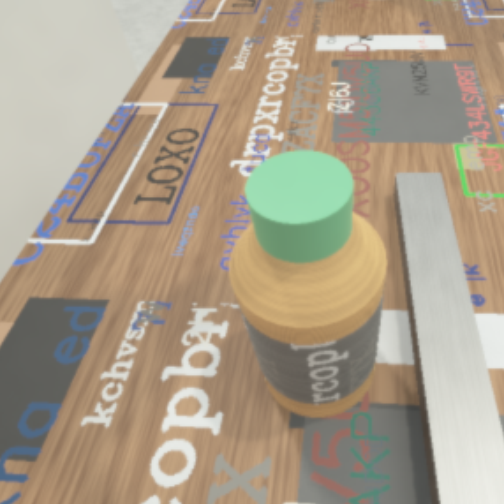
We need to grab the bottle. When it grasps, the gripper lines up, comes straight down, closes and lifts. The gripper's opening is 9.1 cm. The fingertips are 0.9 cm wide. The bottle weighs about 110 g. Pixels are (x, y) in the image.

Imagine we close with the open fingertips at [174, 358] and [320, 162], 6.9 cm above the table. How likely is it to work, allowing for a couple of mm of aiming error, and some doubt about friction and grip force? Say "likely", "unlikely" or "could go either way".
could go either way
